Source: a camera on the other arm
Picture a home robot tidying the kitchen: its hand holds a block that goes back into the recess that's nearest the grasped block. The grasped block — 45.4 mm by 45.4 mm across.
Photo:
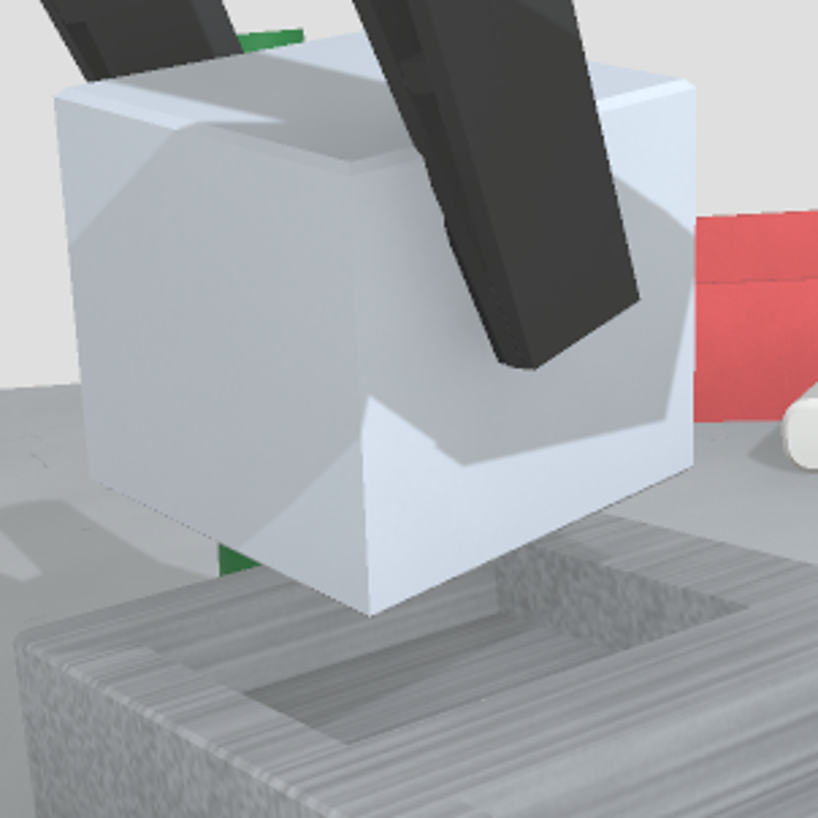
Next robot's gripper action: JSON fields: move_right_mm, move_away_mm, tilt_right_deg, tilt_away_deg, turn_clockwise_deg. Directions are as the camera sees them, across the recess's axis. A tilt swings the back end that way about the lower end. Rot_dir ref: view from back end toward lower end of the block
{"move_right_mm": 2.4, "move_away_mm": 0.6, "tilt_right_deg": -3, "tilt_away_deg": 11, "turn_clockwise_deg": 9}
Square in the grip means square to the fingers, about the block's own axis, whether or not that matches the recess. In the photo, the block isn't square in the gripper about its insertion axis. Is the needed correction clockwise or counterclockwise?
Clockwise
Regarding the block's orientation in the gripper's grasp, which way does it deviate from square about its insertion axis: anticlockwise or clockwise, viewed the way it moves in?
Anticlockwise
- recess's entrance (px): (430, 622)
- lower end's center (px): (393, 479)
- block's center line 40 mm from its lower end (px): (377, 114)
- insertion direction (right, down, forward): [0.09, 0.99, 0.13]
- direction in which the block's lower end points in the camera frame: [0.01, 0.95, 0.31]
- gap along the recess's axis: 16 mm
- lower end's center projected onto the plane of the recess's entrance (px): (409, 626)
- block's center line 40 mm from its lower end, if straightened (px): (353, 106)
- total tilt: 11.5 degrees
